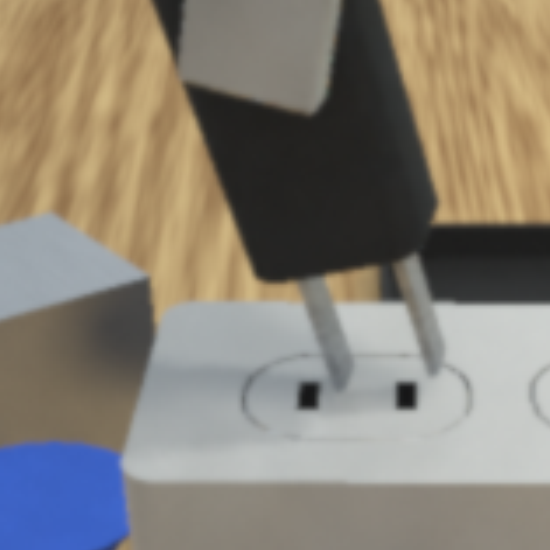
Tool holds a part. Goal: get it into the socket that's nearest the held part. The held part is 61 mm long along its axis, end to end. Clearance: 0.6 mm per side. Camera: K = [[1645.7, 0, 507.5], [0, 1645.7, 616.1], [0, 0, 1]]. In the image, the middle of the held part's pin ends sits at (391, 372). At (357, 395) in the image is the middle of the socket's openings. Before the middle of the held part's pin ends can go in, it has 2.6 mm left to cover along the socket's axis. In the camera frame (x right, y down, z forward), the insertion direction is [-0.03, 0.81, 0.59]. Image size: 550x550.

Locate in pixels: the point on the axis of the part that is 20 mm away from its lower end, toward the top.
(345, 233)
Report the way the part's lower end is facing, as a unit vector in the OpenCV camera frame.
[0.24, 0.77, 0.59]
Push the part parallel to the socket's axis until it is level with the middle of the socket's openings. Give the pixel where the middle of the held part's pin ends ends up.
(391, 390)
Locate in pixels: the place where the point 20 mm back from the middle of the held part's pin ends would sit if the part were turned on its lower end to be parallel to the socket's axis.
(390, 227)
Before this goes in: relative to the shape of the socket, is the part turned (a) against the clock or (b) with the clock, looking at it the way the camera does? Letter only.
b
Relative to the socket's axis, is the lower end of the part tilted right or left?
Right
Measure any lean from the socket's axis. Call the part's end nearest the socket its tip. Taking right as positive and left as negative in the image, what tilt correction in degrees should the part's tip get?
-16°
